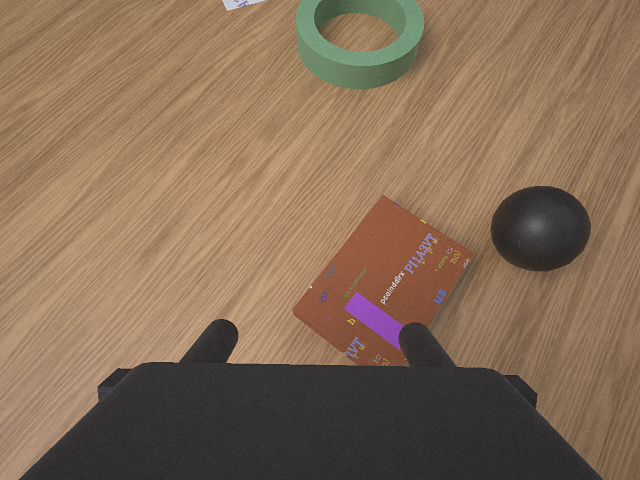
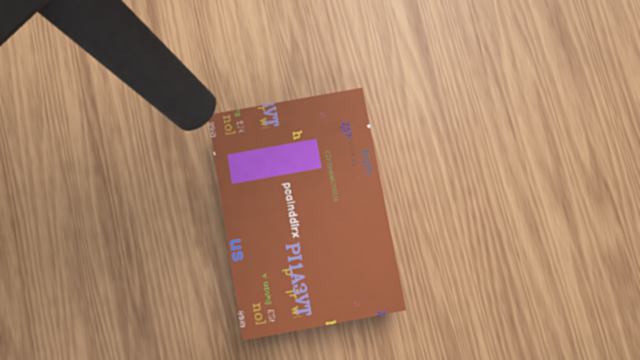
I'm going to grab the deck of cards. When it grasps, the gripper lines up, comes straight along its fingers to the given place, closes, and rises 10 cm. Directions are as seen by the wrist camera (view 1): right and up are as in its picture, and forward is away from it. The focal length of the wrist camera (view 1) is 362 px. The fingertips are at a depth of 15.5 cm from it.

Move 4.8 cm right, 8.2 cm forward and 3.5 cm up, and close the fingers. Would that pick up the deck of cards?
No.
